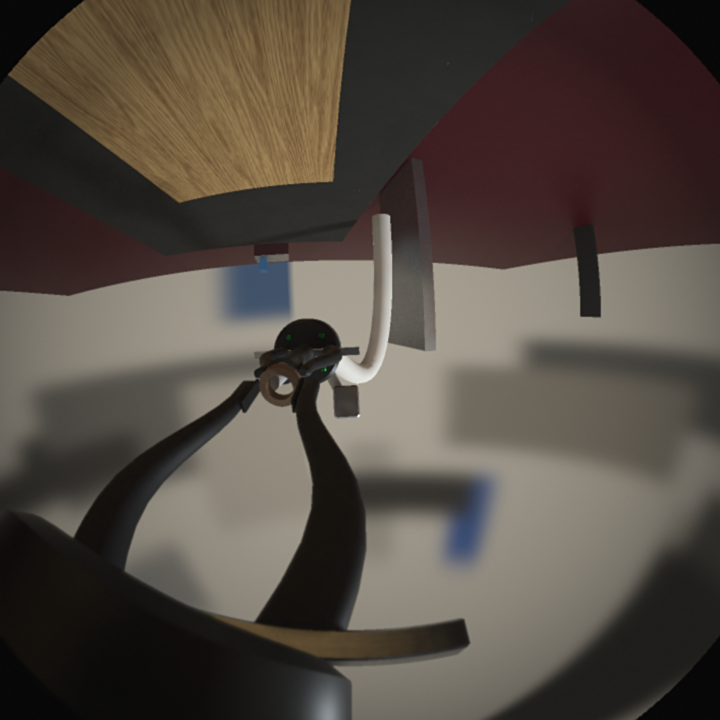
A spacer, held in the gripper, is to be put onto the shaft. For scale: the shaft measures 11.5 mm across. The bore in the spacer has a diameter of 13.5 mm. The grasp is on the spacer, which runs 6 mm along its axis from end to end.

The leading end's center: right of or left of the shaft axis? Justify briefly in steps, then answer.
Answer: Leading end at (282, 382), shaft at (269, 381)
Gap along the axis ≈ 4.9 mm
Pushed straight on, it lands at (284, 380)
Its miss has a component of 15.1 px right
Scale that way ≈ 1.82 px/mm
Offset = 15.1 / 1.82 = 8.3 mm
Answer: Right

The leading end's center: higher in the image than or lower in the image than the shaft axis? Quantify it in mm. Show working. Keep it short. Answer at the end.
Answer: Leading end at (282, 382), shaft at (269, 381)
Gap along the axis ≈ 4.9 mm
Pushed straight on, it lands at (284, 380)
Its miss has a component of 1.1 px up in the image
Scale that way ≈ 1.86 px/mm
Offset = 1.1 / 1.86 = 0.6 mm
Answer: Higher, 0.6 mm

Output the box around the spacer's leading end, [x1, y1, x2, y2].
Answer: [262, 363, 302, 400]

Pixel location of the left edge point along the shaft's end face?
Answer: (259, 381)

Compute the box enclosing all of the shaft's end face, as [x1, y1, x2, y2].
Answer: [259, 371, 279, 392]

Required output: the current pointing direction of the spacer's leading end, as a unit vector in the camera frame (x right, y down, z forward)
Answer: [-0.02, -0.34, 0.94]

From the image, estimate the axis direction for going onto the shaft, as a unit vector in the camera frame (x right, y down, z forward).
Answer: [-0.05, -0.13, 0.99]
